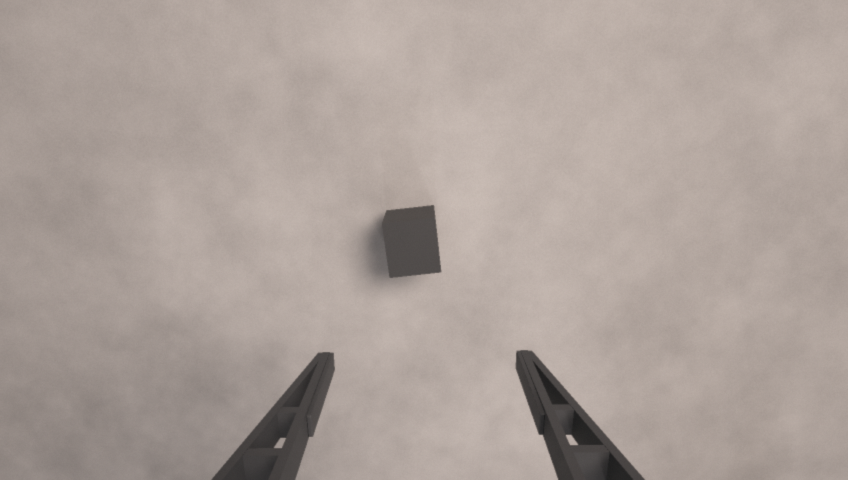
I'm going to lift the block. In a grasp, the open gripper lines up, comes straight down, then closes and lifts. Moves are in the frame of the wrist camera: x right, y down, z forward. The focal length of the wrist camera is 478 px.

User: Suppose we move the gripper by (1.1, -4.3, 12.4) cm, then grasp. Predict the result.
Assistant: A finger hits the block on the way in.

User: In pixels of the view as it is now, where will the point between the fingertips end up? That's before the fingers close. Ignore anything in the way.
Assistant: (443, 228)

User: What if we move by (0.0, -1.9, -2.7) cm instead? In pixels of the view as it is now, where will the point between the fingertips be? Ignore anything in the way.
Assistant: (425, 312)

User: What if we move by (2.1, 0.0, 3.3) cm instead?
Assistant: (480, 338)

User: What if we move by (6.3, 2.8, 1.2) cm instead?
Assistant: (615, 436)

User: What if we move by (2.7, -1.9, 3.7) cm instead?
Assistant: (493, 288)

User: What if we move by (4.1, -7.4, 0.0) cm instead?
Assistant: (558, 120)

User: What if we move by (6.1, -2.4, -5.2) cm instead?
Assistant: (733, 306)
